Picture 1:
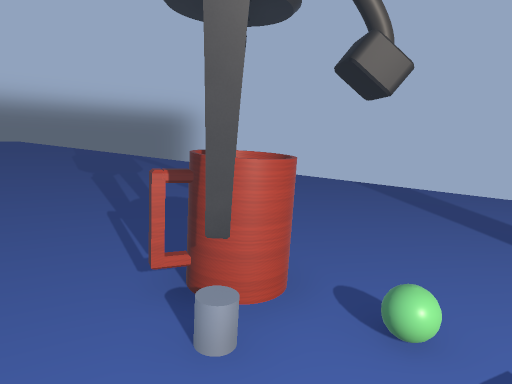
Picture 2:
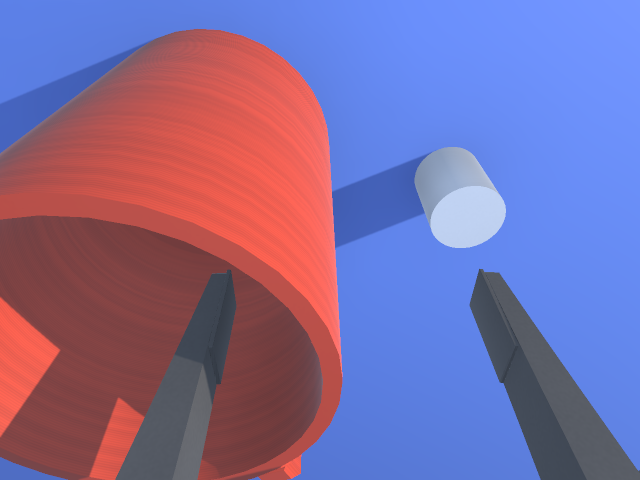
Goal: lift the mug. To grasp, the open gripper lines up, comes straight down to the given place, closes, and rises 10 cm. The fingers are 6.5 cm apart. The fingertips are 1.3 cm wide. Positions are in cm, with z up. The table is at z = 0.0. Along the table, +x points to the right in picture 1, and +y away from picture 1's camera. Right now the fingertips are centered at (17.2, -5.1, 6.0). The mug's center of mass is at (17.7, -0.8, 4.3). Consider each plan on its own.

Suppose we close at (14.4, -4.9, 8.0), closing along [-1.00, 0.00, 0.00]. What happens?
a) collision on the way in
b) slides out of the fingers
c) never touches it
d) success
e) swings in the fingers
a

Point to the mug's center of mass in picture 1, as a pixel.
(232, 228)

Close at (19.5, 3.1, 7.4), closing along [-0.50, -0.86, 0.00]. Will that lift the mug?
Yes

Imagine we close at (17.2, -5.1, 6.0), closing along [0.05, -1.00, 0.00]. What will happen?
It's held firmly, and lifts cleanly.

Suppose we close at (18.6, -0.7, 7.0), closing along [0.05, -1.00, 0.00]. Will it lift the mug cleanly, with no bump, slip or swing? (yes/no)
no

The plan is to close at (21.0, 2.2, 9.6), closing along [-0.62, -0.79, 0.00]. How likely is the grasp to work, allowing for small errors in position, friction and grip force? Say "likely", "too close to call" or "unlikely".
too close to call

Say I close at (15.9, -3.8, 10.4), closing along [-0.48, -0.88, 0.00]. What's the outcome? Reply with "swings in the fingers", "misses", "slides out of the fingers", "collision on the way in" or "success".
misses

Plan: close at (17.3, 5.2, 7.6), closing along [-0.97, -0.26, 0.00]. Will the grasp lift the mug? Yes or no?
No
